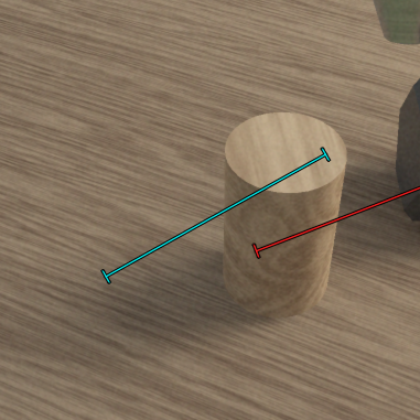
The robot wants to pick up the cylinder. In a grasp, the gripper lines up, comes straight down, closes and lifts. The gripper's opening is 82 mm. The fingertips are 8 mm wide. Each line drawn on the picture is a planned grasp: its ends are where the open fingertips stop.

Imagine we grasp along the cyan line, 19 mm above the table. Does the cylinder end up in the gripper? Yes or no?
No
